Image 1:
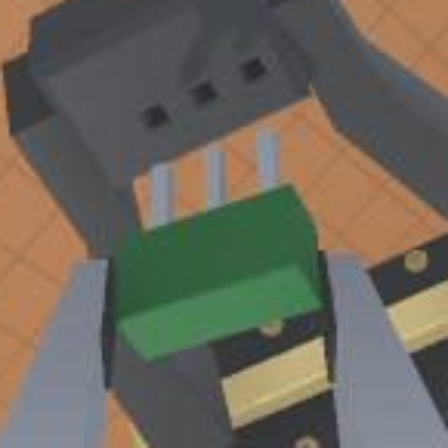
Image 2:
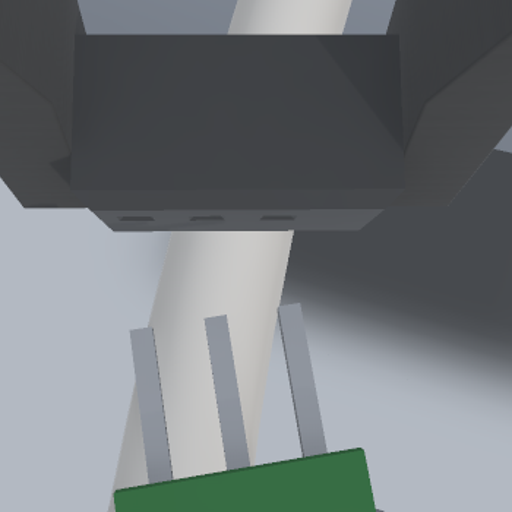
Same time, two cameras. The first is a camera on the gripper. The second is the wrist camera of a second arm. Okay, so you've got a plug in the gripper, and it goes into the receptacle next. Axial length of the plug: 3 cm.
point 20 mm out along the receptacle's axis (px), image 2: [206, 401]
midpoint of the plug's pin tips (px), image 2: [215, 318]
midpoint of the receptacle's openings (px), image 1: [203, 94]
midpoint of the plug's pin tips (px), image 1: [214, 152]

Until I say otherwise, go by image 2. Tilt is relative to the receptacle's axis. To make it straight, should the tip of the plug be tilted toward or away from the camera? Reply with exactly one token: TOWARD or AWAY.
TOWARD
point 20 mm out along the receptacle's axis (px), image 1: [217, 168]
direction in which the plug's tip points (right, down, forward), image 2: [-0.16, -0.94, 0.31]
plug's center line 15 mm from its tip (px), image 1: [216, 229]
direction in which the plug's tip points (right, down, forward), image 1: [-0.01, -0.69, 0.72]

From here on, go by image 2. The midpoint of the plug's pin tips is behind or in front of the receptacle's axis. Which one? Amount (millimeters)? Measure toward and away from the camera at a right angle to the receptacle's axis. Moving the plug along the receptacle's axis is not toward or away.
3.0 mm in front

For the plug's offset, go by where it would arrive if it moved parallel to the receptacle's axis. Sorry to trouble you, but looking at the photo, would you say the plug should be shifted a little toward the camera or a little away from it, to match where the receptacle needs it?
away

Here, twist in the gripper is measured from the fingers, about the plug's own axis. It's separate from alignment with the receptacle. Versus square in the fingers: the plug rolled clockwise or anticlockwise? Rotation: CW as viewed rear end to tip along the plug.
anticlockwise
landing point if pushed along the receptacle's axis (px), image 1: [206, 112]
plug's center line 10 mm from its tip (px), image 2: [230, 412]

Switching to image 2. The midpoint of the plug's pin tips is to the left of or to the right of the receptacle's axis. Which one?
right

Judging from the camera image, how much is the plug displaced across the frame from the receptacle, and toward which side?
0.9 mm toward the right
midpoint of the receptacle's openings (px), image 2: [206, 218]

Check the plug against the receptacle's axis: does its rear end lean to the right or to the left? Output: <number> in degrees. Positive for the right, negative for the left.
+9

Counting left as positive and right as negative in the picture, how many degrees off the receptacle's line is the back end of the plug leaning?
-9°
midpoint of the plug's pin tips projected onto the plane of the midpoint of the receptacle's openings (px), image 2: [215, 215]
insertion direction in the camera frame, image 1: [-0.09, -0.55, 0.83]

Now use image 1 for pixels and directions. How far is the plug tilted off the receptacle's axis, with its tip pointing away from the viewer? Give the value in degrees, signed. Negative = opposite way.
-10
